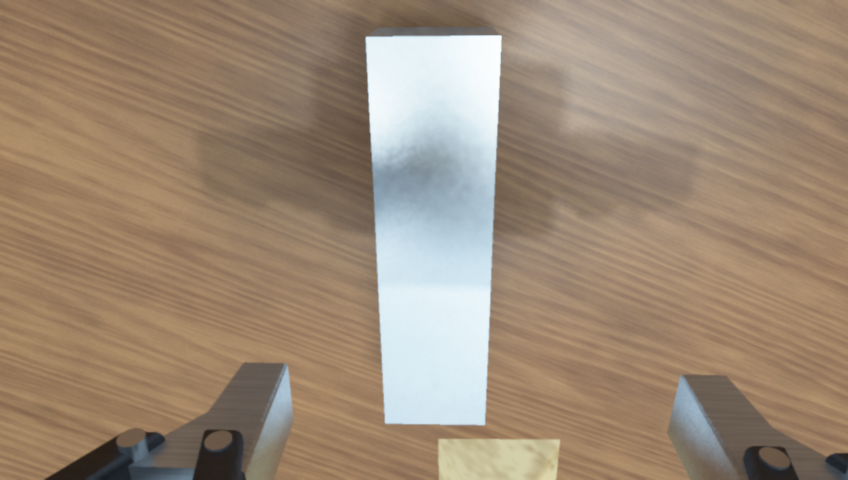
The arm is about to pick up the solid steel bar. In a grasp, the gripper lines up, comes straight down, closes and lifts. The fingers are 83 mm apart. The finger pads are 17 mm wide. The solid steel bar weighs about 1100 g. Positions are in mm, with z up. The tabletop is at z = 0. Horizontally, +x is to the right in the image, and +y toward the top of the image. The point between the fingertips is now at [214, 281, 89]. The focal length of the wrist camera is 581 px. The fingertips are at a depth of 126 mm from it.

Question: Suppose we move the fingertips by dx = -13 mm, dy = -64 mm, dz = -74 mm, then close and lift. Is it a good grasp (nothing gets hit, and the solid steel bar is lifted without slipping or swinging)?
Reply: No.

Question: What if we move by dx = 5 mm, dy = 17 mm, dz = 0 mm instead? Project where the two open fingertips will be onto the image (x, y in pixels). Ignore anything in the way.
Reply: [307, 329] and [713, 340]

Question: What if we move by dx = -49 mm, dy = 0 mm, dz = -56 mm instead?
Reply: [177, 271] and [445, 278]
